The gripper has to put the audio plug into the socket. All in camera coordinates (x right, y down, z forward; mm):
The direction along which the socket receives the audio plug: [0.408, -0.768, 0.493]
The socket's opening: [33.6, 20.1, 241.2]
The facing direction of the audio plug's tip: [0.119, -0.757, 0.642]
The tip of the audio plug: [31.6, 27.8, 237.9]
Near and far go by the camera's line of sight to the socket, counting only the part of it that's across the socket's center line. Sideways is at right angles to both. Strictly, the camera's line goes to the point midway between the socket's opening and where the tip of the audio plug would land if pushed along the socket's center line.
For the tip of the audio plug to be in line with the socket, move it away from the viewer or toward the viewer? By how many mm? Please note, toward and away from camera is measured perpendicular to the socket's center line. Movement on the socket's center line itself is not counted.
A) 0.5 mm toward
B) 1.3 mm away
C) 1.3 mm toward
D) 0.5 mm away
C

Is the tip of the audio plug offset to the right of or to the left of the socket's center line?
Right

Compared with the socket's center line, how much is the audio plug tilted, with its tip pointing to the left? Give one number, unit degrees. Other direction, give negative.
+16

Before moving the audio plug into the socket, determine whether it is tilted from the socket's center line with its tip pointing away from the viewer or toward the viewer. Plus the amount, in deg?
9° away
